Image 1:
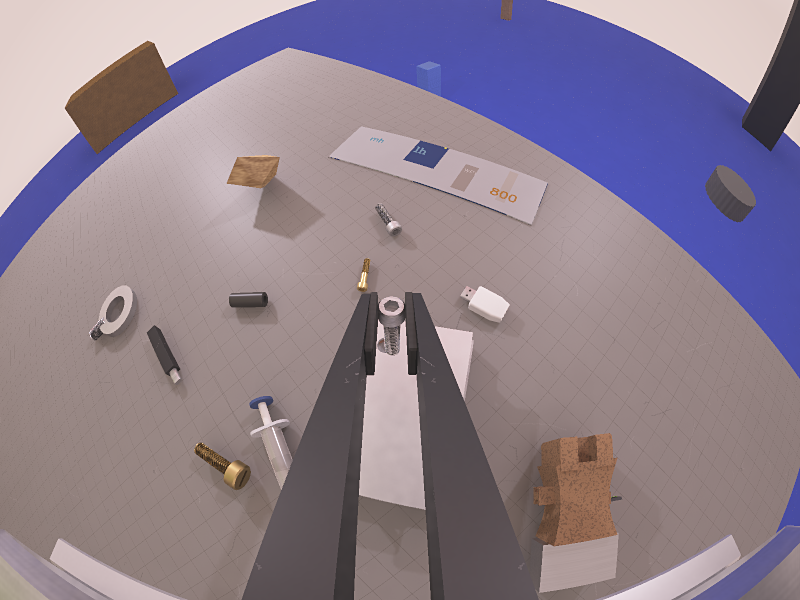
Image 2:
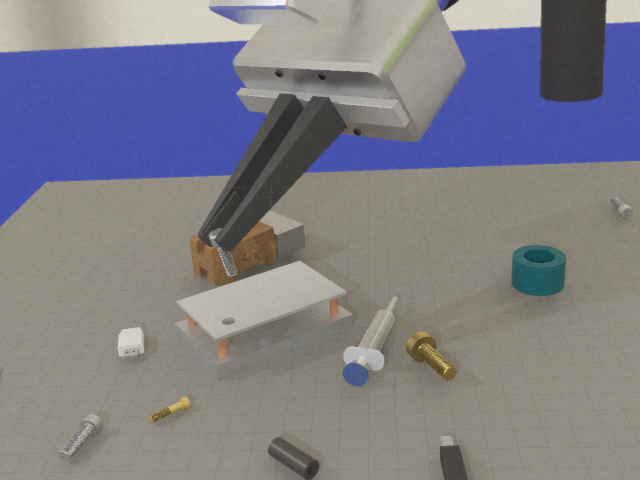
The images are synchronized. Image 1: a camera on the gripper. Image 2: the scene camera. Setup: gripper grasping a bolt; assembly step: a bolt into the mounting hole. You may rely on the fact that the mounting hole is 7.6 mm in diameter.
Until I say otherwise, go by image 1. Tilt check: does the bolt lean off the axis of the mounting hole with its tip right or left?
left
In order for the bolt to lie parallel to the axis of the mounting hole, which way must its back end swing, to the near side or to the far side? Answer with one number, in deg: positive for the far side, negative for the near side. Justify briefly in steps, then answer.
Tip at [392, 349]
20 mm back along its center line: [391, 317]
If it were straight, that would be at [386, 329]
The difference has a component of 10.2 px to the far side
At about 2.7 px/mm, that's 10.2 / 2.7 = 3.8 mm
Its back end leans asin(3.8 / 20) = 11° that way, so its tip points to the near side
Answer: -11
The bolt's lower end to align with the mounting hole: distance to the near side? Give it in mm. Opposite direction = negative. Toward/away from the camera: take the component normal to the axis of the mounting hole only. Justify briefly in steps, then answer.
Image 1: tip at [392, 349], mounting hole at [385, 345]
Image 2: tip at [232, 273], mounting hole at [228, 321]
Let g be the gap along the axis, d the offset away from image 1's camera, and s the offset to the right in image 1
s ≈ 2.4 mm
In image 1 it looks -2.5 mm out along the axis: 0.37 g + 0.93 d - 0.02 s = -2.5
In image 2 it looks 24.9 mm out along the axis: 0.87 g - 0.39 d + 0.3 s = 24.9
Solving: g = 22.6 mm, d = -11.6 mm
Answer: -11.6
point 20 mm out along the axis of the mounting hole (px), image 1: [379, 327]
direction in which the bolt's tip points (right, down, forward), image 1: [0.00, 0.66, 0.76]
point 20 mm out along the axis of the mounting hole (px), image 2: [224, 288]
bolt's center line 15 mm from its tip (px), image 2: [223, 250]
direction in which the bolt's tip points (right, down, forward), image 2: [0.26, 0.83, 0.49]
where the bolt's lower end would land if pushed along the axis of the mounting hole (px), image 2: [237, 310]
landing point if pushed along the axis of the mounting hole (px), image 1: [397, 366]
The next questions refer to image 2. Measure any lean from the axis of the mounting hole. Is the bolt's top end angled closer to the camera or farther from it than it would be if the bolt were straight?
It's angled closer to the camera.
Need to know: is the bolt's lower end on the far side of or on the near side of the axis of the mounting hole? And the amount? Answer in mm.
10.7 mm to the far side
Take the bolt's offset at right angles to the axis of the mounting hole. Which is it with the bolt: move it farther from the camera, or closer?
Move it closer to the camera, 10.7 mm.
